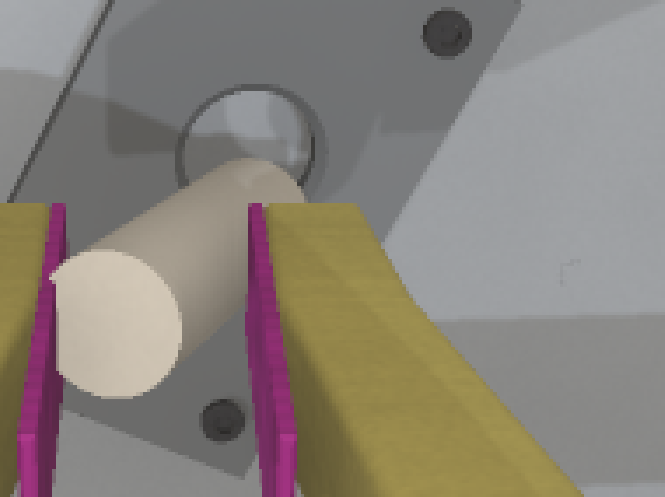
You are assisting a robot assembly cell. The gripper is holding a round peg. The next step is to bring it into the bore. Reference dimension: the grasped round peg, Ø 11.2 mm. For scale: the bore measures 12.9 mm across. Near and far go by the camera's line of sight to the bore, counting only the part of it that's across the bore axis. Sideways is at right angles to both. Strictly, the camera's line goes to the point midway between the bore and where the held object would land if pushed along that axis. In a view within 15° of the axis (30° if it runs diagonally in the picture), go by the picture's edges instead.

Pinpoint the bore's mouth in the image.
[251, 158]

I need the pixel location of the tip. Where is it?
[250, 217]

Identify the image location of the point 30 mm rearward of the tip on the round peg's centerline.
[144, 297]

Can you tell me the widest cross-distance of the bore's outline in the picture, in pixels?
135 px

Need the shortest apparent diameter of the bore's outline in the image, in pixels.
123 px

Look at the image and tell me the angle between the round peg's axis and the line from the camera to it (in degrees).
20°

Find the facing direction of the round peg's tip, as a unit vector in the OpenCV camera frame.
[0.32, -0.26, 0.91]

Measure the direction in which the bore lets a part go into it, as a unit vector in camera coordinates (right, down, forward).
[-0.13, -0.42, 0.90]

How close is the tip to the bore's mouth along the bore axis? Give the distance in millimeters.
7.9 mm

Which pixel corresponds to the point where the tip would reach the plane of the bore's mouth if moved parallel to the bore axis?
[236, 187]

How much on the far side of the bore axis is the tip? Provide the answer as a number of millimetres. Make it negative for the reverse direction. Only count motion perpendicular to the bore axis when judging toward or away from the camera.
2.0

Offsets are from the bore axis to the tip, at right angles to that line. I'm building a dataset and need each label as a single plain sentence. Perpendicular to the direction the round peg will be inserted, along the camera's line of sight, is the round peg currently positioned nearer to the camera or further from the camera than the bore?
It is positioned further from the camera.

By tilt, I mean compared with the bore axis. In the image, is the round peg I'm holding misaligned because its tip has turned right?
Yes

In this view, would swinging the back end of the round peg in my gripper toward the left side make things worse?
Yes

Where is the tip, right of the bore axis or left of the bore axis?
Left

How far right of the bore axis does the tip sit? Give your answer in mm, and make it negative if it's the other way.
-2.6

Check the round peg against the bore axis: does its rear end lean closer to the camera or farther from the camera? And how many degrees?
Closer, 20°

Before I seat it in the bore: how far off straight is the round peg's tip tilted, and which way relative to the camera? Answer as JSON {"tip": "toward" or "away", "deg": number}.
{"tip": "away", "deg": 20}
